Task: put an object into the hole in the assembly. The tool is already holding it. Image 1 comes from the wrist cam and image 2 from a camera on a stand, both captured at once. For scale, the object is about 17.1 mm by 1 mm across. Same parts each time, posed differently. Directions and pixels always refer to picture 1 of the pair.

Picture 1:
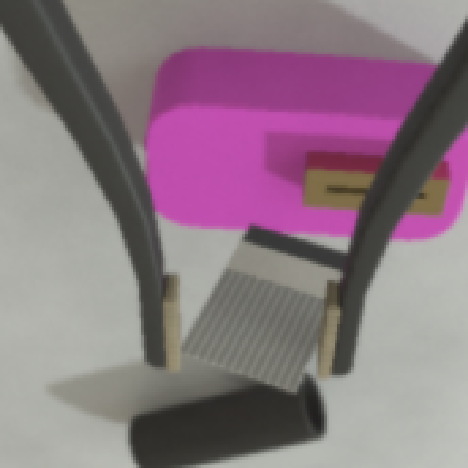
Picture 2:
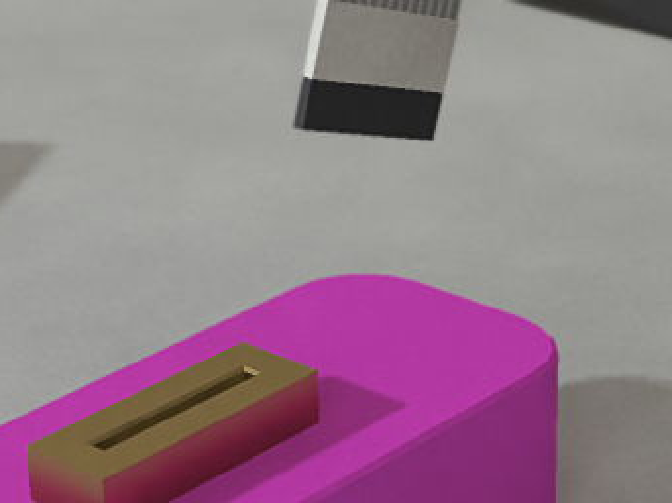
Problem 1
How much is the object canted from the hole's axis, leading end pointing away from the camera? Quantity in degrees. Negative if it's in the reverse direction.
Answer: 3
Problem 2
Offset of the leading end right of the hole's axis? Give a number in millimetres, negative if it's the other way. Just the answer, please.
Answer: -12.2
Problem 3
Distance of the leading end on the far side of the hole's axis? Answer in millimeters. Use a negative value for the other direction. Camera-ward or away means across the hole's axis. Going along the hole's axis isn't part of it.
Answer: -11.4
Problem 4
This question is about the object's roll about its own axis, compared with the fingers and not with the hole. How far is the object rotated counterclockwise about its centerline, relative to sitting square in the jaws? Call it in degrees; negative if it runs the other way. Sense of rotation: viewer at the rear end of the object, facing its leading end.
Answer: 0
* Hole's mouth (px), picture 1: (376, 193)
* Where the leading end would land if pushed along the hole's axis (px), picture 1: (302, 146)
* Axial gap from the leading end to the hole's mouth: 22.1 mm

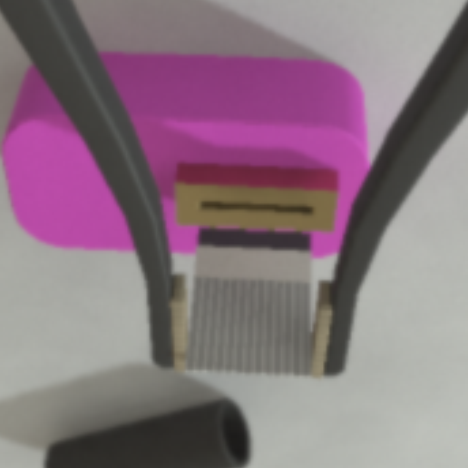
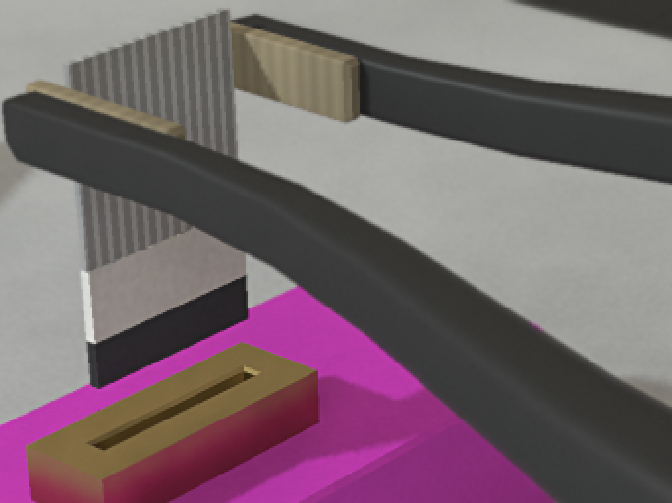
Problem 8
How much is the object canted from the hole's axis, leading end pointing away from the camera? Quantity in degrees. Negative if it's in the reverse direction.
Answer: 0
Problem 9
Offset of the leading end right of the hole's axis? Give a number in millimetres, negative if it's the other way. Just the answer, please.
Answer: 0.0
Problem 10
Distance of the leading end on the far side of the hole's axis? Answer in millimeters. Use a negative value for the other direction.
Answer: 0.0
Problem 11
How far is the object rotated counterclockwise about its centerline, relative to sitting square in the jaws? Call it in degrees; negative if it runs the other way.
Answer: 0
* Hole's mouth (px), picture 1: (255, 208)
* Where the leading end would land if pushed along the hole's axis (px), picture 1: (255, 208)
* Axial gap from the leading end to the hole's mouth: 5.1 mm

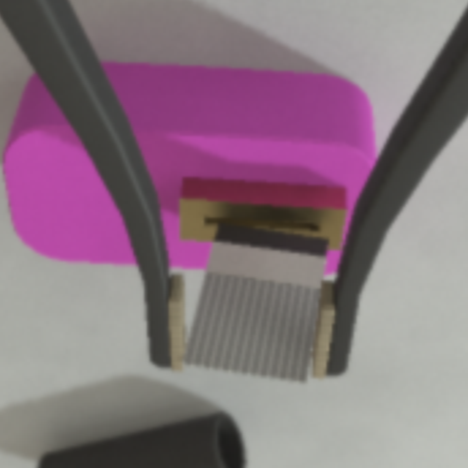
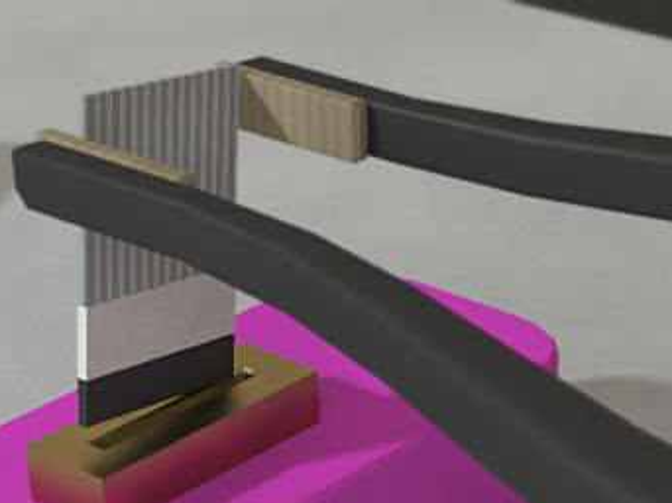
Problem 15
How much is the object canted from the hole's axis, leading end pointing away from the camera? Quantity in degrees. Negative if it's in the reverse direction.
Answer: -1
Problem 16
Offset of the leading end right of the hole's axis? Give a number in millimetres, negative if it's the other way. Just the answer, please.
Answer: 1.7
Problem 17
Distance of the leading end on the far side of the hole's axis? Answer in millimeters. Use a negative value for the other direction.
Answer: 0.3
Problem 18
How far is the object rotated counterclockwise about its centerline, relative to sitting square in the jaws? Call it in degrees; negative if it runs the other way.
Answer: 0
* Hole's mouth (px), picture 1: (262, 225)
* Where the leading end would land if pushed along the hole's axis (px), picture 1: (273, 226)
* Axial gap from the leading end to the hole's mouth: 1.2 mm

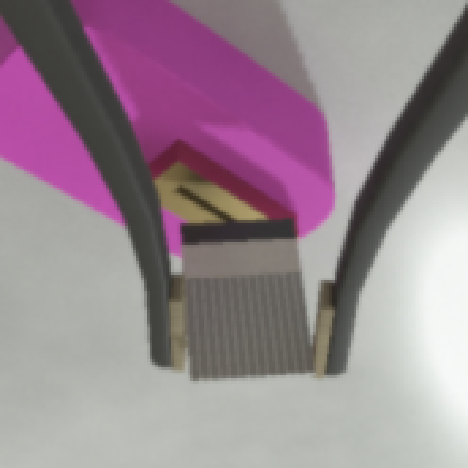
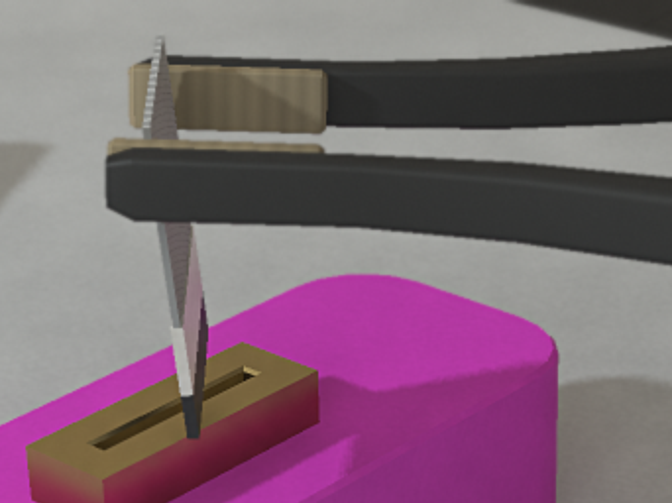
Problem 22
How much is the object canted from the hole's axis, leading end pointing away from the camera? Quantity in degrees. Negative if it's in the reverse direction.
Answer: -4
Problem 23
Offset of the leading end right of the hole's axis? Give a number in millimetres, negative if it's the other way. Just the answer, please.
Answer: 2.3
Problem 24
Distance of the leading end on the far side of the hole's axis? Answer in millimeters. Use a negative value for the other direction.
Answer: -2.1
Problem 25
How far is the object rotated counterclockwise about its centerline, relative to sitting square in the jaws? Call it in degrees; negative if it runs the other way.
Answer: 0
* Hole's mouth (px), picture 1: (221, 216)
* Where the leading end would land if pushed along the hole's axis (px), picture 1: (236, 206)
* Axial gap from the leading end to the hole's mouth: 3.3 mm

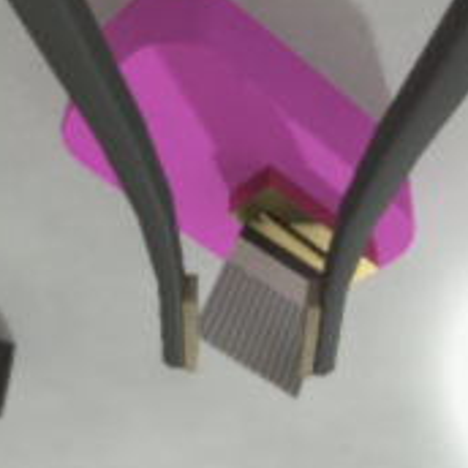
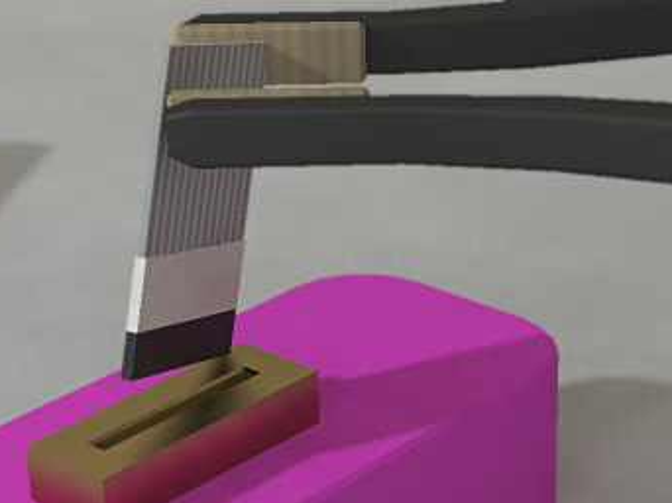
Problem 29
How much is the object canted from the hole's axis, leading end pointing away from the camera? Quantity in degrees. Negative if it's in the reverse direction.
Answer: 11
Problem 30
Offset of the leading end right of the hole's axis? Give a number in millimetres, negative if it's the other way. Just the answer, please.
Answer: -2.4
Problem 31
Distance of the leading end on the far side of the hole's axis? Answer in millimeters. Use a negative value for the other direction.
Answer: -0.3
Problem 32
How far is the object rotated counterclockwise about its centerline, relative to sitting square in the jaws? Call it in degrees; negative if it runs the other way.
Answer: -28
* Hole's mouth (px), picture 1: (305, 243)
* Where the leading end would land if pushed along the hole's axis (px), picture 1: (290, 241)
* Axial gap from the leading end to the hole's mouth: 2.6 mm

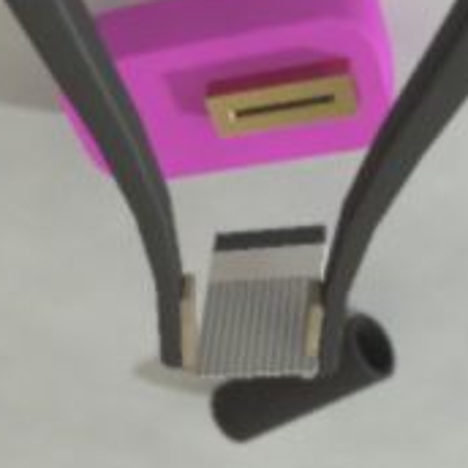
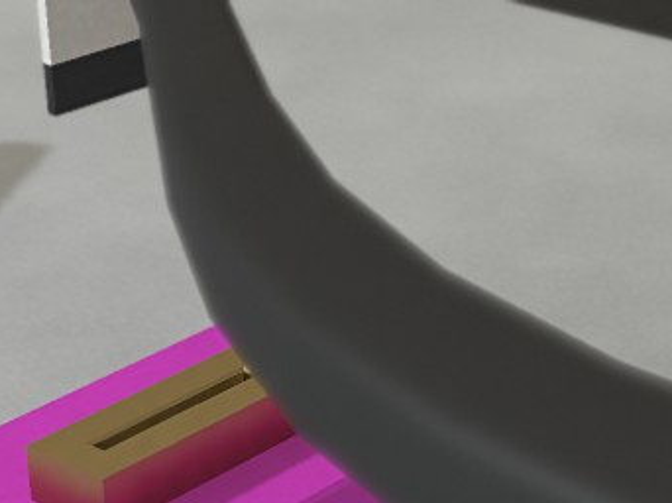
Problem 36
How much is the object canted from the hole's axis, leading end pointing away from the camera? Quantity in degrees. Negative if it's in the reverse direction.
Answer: 0
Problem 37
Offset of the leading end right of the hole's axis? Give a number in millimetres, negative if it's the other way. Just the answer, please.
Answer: 0.4
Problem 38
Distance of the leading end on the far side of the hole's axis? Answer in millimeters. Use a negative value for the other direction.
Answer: 1.8
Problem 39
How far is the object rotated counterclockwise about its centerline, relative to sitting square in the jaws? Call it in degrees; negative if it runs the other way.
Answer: 15
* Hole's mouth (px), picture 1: (282, 107)
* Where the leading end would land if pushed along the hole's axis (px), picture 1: (283, 115)
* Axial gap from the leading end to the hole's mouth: 27.1 mm
